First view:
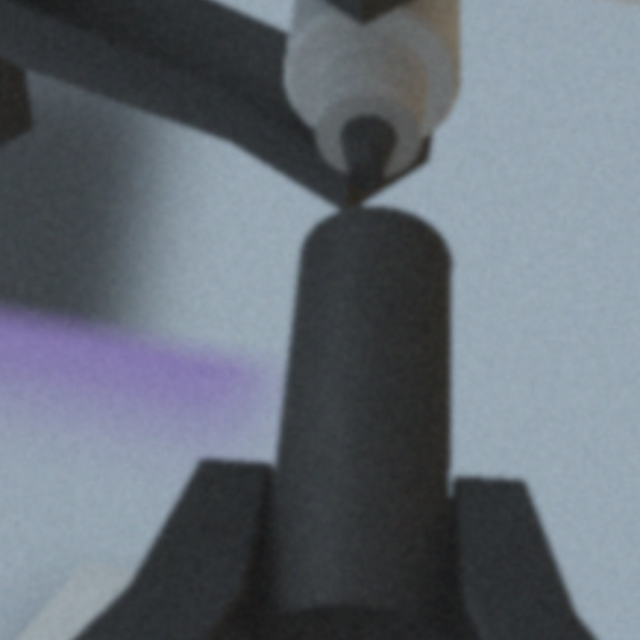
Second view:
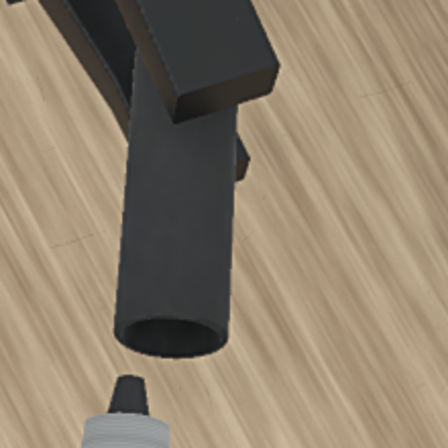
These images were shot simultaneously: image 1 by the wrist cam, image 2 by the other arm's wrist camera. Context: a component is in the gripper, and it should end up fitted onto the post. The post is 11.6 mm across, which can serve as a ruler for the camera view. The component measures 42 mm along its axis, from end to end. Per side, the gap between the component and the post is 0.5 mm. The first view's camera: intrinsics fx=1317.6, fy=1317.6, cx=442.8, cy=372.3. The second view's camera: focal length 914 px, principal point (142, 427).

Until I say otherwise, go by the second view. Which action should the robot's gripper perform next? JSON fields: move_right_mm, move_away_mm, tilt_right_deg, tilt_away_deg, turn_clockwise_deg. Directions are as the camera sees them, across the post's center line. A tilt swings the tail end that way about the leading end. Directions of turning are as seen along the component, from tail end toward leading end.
{"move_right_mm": -4.7, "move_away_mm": -1.8, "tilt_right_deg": 0, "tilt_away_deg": 0, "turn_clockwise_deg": 0}
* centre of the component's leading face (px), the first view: (376, 261)
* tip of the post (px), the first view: (365, 177)
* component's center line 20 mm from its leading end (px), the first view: (366, 423)
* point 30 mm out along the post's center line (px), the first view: (349, 418)
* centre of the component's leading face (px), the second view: (170, 338)
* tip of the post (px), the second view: (130, 379)
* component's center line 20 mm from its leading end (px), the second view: (178, 199)
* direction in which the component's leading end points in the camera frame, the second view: [-0.06, 0.96, -0.29]
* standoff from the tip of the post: 6.5 mm
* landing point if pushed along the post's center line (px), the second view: (167, 386)
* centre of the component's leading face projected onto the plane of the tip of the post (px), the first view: (378, 215)
